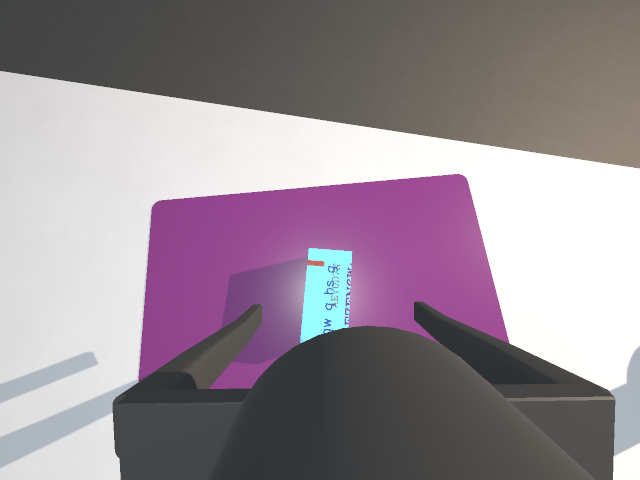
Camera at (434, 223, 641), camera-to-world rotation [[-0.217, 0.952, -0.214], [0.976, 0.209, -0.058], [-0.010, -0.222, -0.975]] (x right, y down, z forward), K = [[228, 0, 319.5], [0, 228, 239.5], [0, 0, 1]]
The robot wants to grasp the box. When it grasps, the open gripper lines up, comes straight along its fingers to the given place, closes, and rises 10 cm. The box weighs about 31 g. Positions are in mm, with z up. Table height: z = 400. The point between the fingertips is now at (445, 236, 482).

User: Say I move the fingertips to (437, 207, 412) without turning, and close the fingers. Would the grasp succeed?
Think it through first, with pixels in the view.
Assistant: Open fingertips: (253, 292) and (356, 290)
Their height above the table: 12 mm
Way in: clear.
The fingers overlap it by 32 mm from their tips.
Width at the pads: 38 mm
Once gripped, the pads press on it head-on.
Weight: about 31 g
Center of mass: (326, 294)
The pads can hold that.
Answer: Yes.

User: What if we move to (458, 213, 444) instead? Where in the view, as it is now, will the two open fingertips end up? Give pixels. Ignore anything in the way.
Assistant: (242, 319) and (364, 317)

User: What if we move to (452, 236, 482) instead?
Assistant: (259, 325) and (413, 322)

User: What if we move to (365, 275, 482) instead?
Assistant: (341, 214) and (480, 211)

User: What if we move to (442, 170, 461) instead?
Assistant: (188, 287) and (318, 285)

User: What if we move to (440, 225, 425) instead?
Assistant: (267, 299) and (378, 297)

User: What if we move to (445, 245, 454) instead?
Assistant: (281, 313) and (411, 310)

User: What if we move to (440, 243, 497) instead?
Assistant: (268, 311) and (435, 308)

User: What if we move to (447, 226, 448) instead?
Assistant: (260, 309) and (385, 307)
